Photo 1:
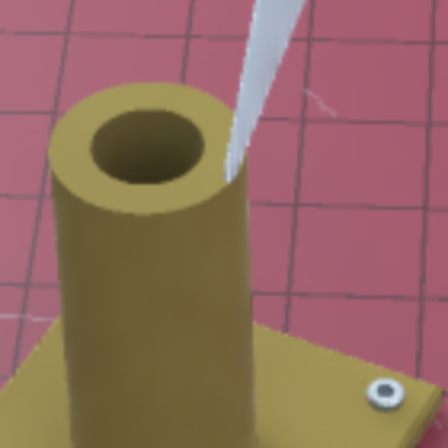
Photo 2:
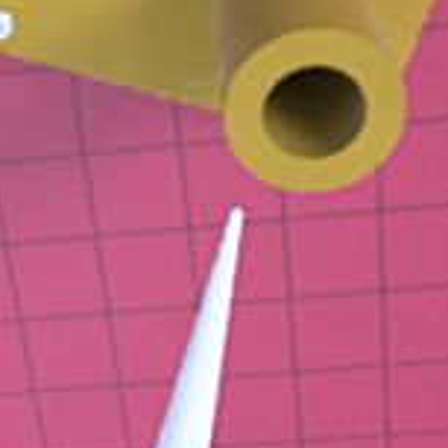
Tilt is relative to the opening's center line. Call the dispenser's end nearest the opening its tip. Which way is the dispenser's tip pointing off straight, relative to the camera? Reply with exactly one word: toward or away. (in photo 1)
away

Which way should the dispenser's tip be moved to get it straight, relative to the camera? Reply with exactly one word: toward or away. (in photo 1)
toward

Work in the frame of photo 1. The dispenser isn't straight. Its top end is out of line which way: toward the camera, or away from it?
toward

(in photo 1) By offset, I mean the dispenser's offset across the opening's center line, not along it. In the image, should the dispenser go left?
Yes

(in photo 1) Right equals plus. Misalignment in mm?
9.1 mm

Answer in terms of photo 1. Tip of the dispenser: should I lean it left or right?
Right.

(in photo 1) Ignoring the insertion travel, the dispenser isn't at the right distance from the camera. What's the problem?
It's too close to the camera.

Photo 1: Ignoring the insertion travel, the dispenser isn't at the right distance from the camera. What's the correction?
Move it farther from the camera.

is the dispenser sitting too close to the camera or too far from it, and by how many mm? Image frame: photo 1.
too close to the camera, 12.1 mm
